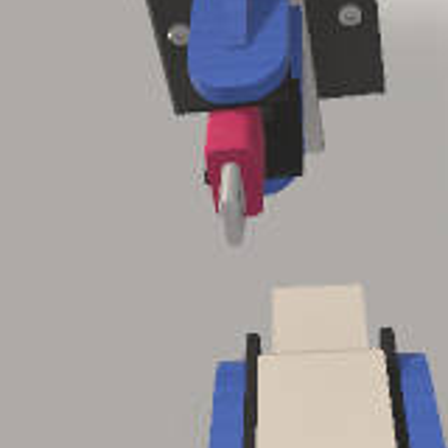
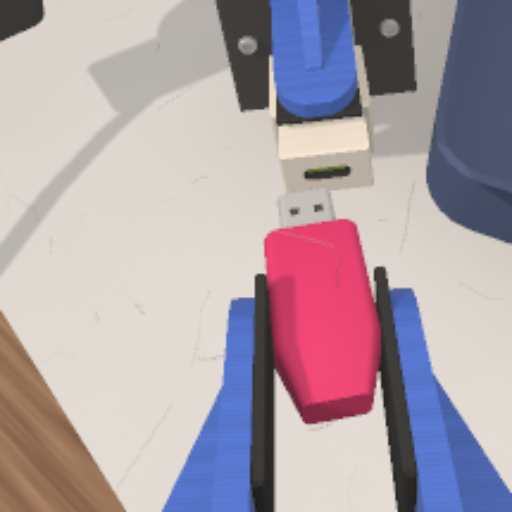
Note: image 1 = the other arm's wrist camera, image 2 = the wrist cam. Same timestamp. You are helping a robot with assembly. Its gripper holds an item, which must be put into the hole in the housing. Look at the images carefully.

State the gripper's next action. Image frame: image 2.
Swing the item's tail end 6° to the left, pivoting on its tip. Roll it 4° anticlockwise, as seen from its tail end. Move the item 4.1 mm to the right and 10.8 mm further from the camera. Then slide it straight in.
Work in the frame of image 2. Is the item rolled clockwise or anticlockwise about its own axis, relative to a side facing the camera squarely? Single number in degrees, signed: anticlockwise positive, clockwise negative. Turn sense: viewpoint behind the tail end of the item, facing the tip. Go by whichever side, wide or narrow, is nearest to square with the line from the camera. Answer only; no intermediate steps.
-3
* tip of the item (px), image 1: [231, 224]
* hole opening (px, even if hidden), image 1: [319, 326]
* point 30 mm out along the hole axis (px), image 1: [308, 132]
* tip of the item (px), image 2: [303, 195]
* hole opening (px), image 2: [327, 172]
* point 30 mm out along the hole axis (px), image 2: [344, 370]
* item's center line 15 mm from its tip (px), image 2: [319, 297]
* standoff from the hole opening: 11.9 mm
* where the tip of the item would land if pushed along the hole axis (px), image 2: [300, 131]
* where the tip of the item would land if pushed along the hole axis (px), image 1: [226, 313]
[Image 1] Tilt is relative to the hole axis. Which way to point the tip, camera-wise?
Away from the camera.
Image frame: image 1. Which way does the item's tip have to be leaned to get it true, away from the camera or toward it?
Away
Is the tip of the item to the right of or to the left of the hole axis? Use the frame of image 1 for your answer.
left
